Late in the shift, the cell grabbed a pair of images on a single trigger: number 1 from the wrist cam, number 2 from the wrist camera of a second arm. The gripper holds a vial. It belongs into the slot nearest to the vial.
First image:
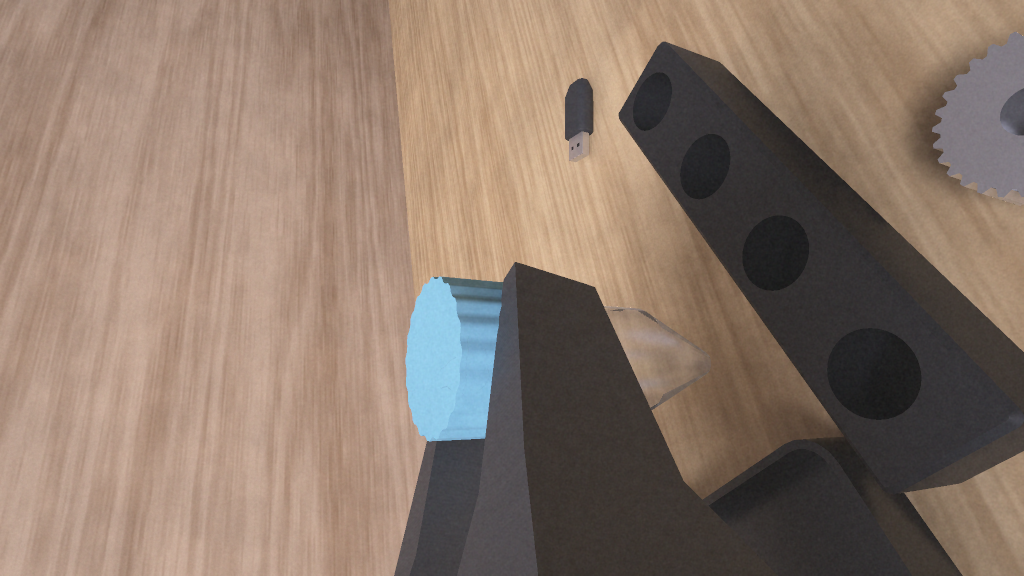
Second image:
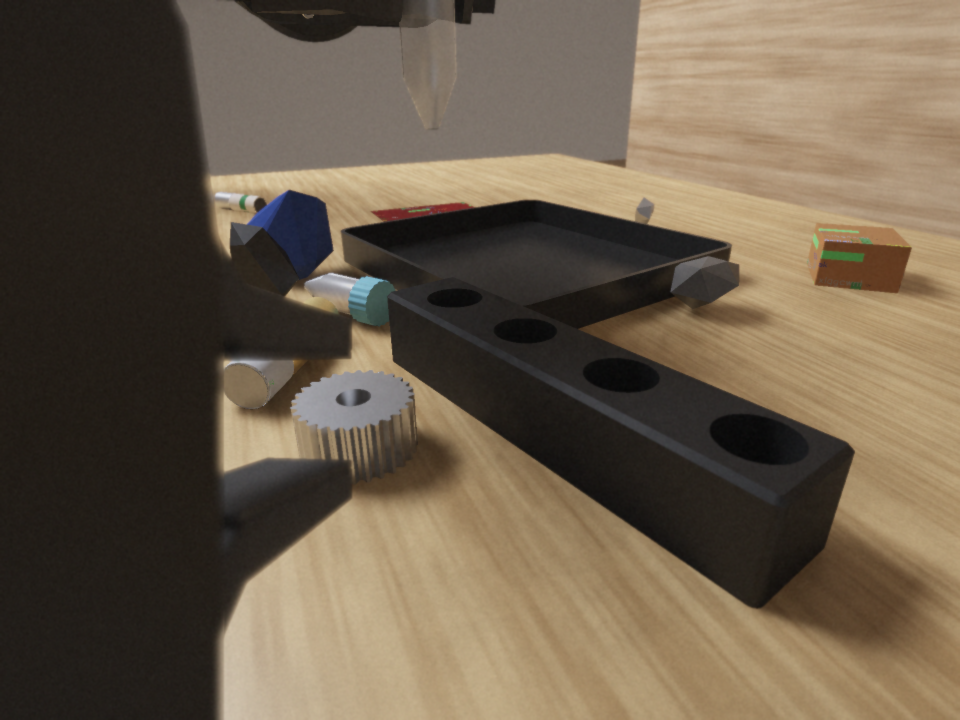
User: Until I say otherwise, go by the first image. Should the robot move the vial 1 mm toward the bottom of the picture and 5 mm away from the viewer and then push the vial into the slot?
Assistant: Yes. It's already straight, so go ahead.
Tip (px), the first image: [701, 363]
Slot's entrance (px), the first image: [870, 373]
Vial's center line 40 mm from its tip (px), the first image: [491, 358]
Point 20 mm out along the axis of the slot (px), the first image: [815, 372]
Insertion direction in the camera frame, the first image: [0.88, 0.08, 0.46]
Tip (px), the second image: [432, 129]
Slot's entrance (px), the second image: [454, 297]
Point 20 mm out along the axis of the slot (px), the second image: [452, 245]
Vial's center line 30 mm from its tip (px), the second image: [427, 23]
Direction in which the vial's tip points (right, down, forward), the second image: [0.01, 0.90, 0.43]
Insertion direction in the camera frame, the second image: [0.01, 0.90, 0.43]
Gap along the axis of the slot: 59 mm
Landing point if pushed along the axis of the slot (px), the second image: [439, 299]
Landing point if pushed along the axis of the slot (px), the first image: [896, 367]
